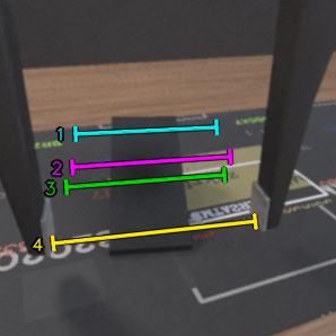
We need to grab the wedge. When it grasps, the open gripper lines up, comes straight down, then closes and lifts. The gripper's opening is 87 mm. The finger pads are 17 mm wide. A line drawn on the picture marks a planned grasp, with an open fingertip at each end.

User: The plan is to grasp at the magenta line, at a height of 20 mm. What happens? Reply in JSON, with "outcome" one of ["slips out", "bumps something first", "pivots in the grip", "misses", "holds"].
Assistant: {"outcome": "holds"}
